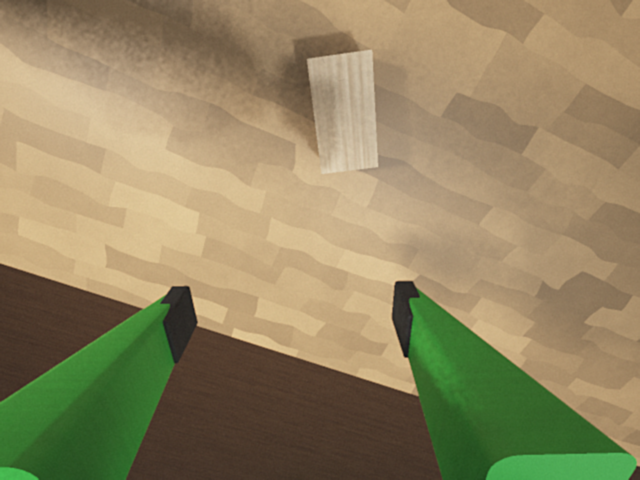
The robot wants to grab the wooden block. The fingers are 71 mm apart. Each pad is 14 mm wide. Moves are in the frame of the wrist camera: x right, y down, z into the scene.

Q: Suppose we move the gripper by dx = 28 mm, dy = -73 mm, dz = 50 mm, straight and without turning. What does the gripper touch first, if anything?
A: Nothing

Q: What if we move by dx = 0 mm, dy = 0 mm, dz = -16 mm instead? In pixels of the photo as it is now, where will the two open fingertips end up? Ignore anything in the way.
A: (174, 315) and (404, 310)

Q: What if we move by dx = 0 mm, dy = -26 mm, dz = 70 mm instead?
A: (241, 235) and (365, 232)

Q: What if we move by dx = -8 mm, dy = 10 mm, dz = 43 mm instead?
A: (212, 308) and (357, 304)

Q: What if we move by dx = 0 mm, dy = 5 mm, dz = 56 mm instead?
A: (235, 293) and (369, 290)
